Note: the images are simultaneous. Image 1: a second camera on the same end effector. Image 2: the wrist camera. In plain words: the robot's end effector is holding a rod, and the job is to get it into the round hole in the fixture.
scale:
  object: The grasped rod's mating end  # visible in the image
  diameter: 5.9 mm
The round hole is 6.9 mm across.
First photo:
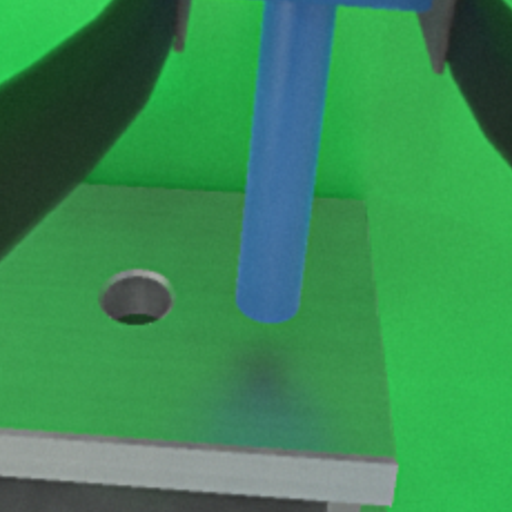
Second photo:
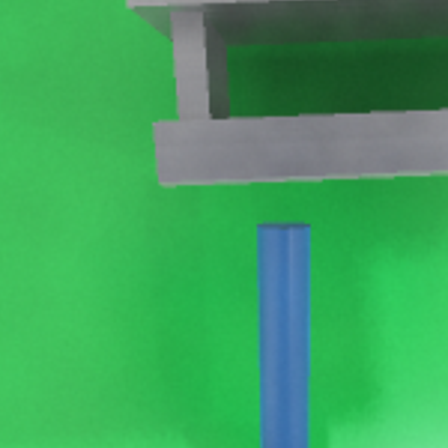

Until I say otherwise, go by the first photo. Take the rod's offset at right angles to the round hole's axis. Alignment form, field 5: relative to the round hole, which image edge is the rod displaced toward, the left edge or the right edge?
Right edge
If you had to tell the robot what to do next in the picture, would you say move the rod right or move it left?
I'd say move it left.
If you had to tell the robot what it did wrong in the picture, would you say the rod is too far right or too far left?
I'd say it's too far right.
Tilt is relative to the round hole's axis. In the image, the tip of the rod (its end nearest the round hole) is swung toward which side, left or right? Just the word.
left
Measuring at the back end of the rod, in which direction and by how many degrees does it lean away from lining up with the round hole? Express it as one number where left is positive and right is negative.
-2°
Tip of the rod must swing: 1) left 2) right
2
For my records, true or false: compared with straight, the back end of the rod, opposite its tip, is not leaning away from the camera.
False
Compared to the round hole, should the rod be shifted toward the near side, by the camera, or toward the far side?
Toward the far side, 5.2 mm.
